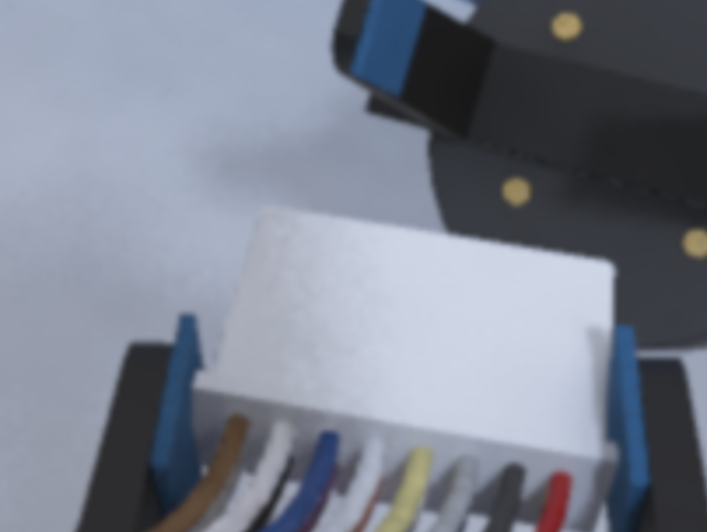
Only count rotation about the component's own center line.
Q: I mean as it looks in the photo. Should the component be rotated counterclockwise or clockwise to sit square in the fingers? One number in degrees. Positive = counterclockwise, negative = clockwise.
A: 6
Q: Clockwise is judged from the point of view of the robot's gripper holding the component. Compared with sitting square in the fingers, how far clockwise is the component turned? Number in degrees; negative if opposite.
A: 6
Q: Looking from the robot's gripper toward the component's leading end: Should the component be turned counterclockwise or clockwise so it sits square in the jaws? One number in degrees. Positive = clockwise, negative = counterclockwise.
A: -6
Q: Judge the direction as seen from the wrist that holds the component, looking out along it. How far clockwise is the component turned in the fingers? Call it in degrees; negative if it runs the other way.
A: 6
